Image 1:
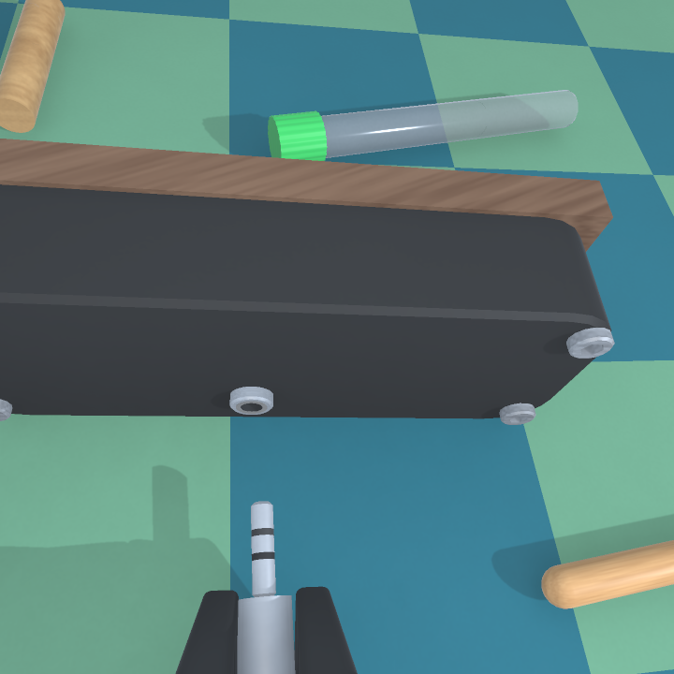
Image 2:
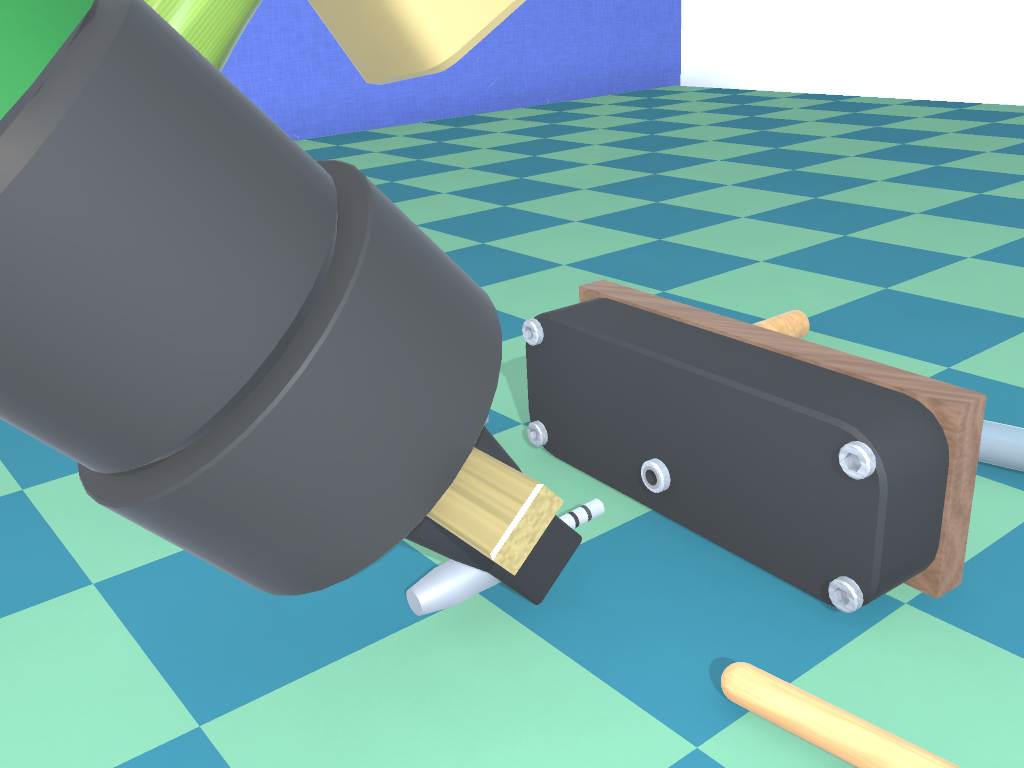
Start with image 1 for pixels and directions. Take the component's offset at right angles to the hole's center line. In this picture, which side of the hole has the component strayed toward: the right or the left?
It has strayed toward the right.
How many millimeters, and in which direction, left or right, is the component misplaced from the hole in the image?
2.0 mm, right
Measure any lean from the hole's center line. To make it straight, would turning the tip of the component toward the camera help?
No
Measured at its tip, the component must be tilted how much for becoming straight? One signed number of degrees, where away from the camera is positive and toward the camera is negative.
+3.2°
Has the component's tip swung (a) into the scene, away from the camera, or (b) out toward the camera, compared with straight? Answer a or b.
b
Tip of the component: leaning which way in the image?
Left
